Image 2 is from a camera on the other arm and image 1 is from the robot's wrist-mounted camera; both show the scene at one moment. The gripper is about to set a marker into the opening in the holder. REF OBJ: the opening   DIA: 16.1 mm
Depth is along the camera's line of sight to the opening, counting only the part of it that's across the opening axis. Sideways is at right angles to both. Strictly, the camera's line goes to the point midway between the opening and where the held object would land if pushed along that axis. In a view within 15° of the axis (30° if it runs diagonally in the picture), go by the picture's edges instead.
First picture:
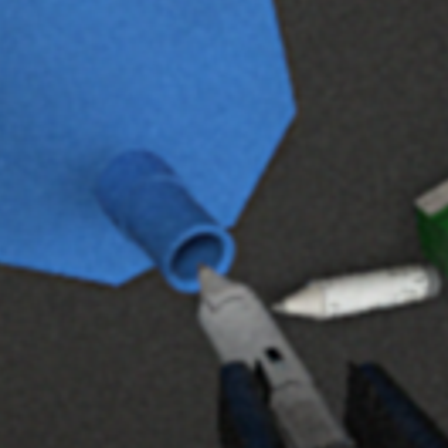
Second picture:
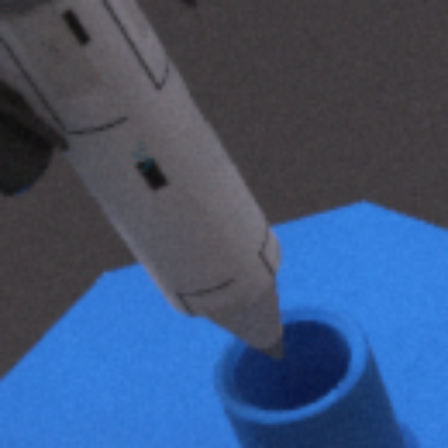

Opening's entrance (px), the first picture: (200, 260)
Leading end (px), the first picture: (199, 265)
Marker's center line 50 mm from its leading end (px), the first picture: (274, 383)
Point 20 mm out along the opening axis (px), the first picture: (235, 299)
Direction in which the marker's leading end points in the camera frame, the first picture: [-0.30, -0.67, 0.67]
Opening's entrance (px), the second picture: (290, 359)
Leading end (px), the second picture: (278, 355)
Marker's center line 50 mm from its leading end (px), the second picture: (129, 125)
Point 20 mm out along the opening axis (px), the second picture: (252, 266)
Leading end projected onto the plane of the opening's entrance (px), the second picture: (283, 365)
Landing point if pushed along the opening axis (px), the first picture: (196, 261)
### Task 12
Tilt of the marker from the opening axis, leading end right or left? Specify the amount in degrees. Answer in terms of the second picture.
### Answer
Right, 6 degrees
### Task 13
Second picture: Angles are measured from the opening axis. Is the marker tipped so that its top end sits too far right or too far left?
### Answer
left
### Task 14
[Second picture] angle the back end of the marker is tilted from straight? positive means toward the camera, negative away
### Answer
+2°
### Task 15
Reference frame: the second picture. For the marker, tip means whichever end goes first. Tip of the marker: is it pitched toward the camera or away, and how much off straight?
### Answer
Away, 2°
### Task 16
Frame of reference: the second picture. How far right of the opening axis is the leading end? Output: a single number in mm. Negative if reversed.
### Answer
-1.2
